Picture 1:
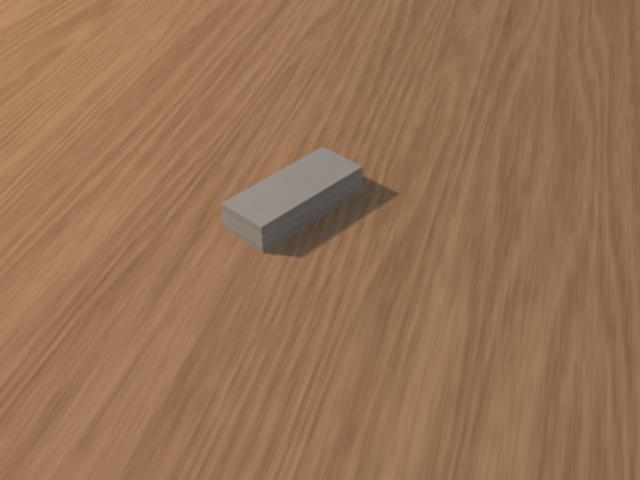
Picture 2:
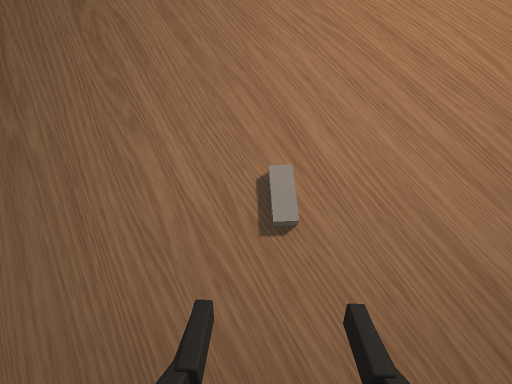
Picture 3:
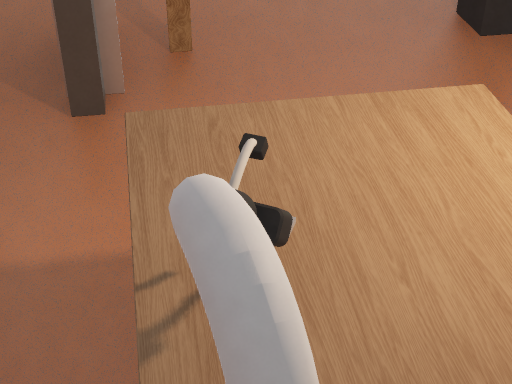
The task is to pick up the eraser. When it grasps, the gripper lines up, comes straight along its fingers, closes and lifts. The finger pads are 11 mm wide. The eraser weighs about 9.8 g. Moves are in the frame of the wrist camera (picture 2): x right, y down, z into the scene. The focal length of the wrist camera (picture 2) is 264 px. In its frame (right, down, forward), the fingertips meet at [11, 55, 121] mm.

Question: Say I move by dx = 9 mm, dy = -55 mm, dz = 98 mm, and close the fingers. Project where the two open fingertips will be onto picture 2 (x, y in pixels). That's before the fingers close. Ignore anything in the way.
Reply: [243, 190] and [316, 192]

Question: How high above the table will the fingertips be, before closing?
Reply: 13 mm

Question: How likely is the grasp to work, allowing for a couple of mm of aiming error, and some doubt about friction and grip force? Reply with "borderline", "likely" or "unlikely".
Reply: borderline
